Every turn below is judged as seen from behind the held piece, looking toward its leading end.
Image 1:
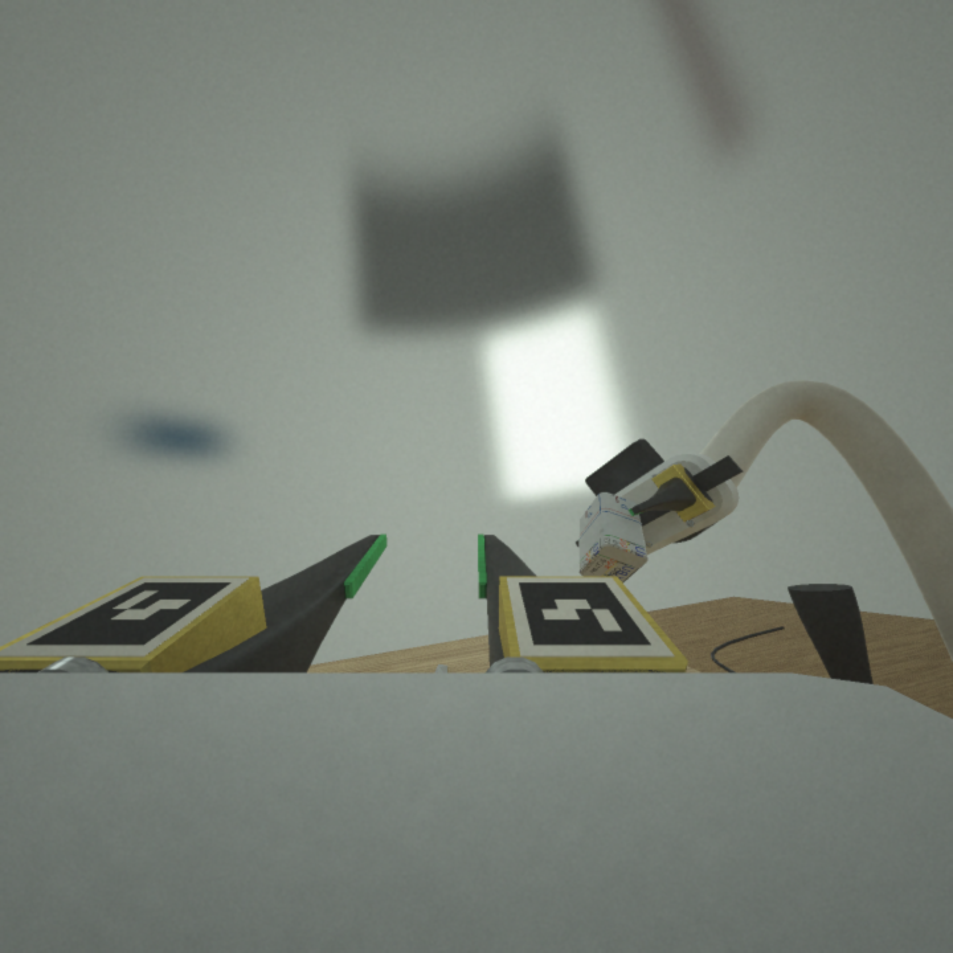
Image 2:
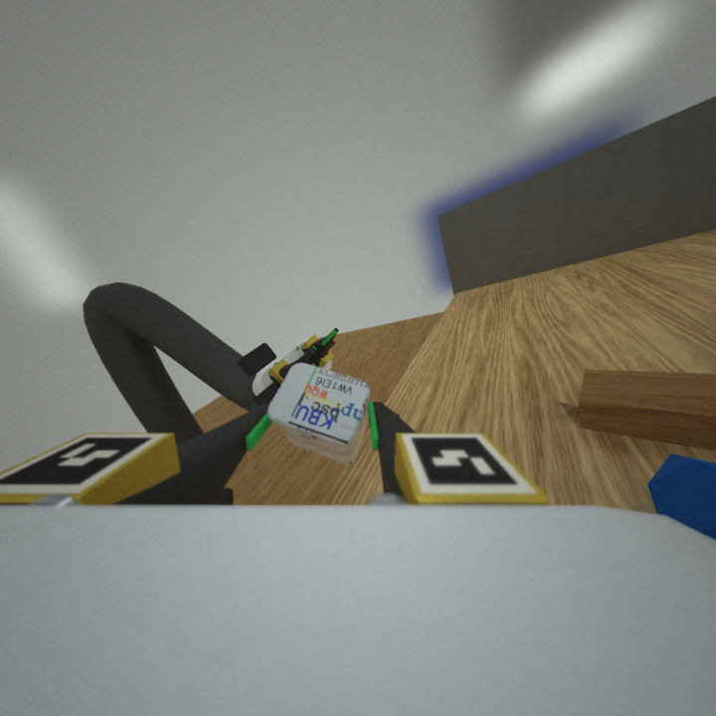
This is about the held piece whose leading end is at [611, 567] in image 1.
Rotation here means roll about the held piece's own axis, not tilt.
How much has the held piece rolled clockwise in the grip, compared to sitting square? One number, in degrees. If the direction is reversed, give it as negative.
19
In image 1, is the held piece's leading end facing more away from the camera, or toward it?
toward
